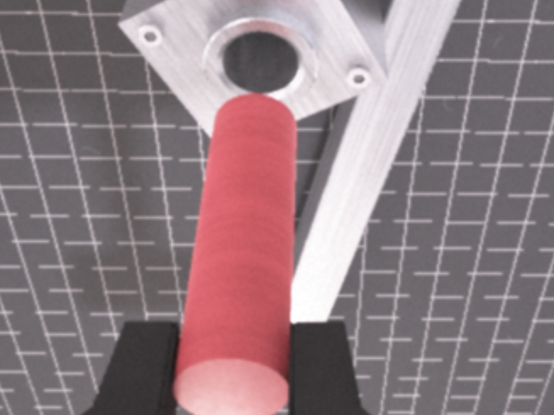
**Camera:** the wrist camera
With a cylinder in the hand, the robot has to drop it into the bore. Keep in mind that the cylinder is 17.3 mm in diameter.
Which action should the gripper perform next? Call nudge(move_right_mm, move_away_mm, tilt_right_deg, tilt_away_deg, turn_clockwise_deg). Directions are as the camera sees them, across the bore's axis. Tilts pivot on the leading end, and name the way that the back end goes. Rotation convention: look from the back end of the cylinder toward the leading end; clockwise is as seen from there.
nudge(-0.1, -0.1, 0, 0, 0)

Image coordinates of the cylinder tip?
[255, 125]

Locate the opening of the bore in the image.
[260, 67]

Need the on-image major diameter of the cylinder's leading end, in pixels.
83 px

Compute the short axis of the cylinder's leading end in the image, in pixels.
62 px

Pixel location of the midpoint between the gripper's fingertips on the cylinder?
[236, 339]

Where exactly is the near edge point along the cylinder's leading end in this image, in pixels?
[258, 93]

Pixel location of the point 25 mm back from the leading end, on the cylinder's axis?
[247, 213]

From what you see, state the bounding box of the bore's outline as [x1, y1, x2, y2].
[221, 35, 298, 97]

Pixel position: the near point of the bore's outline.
[263, 35]

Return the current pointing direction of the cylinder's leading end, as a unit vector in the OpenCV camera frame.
[0.00, -0.62, 0.78]

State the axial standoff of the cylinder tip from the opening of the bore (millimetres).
20.8 mm

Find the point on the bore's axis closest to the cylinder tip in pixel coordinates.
[254, 125]

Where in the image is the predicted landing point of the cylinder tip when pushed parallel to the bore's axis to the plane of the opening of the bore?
[260, 67]
